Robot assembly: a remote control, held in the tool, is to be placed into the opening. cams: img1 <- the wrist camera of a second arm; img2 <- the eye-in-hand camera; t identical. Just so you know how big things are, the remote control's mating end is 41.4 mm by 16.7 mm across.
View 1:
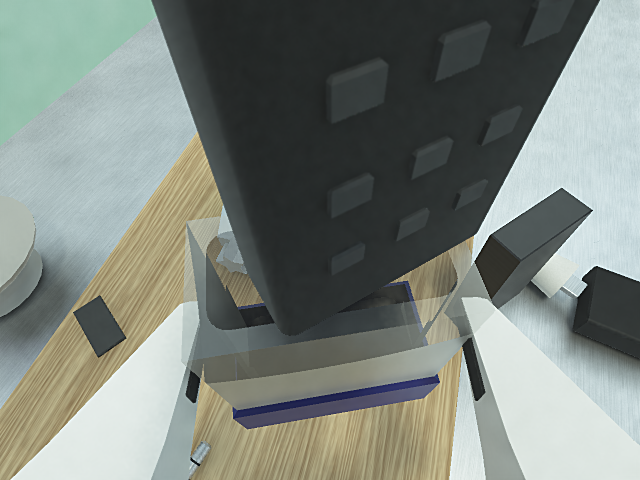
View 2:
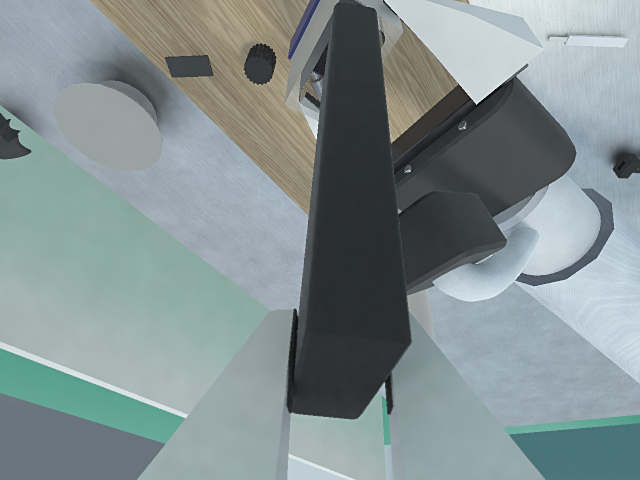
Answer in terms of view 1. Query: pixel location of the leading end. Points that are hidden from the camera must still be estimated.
(365, 248)
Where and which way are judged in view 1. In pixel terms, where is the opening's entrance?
(328, 262)
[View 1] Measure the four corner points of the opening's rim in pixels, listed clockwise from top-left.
(206, 234), (429, 203), (464, 293), (206, 333)
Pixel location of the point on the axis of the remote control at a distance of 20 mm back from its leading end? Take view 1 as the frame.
(375, 169)
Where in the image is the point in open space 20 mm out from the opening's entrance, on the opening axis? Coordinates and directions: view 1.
(328, 192)
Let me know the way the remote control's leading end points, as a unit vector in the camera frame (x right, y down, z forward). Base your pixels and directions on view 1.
[0.02, 0.57, 0.82]
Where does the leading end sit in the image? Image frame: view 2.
(346, 58)
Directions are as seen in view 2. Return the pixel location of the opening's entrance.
(339, 71)
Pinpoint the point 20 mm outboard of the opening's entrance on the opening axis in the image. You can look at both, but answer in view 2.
(339, 95)
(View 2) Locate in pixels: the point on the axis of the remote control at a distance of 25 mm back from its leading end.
(345, 89)
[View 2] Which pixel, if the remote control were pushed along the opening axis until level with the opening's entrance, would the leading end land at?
(346, 56)
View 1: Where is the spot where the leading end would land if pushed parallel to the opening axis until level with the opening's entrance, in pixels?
(364, 254)
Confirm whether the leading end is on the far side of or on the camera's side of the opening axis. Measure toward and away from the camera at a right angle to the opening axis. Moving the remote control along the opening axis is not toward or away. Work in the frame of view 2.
Camera's side
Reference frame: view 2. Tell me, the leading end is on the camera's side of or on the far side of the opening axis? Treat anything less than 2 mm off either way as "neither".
Camera's side
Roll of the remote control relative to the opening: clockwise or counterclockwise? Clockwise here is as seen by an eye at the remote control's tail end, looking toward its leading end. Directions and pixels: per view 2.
Counterclockwise
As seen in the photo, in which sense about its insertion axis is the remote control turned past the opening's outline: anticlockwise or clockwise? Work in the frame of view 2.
anticlockwise
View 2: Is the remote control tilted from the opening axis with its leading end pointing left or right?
Right
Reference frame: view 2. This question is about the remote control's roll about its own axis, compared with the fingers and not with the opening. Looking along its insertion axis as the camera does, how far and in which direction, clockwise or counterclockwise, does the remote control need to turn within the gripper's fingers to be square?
It needs to turn 10° counterclockwise in the fingers.
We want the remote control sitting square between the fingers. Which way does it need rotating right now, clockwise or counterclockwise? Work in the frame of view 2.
It needs rotating counterclockwise, by 10°.
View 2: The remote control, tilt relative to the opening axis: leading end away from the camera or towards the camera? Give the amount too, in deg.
1° away
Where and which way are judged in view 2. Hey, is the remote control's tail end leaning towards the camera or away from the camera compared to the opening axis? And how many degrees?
1° towards
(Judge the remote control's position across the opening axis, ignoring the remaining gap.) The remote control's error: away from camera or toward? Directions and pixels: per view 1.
Away from the camera.
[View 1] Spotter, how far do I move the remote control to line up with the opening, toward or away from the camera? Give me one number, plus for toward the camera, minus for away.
+2.3 mm
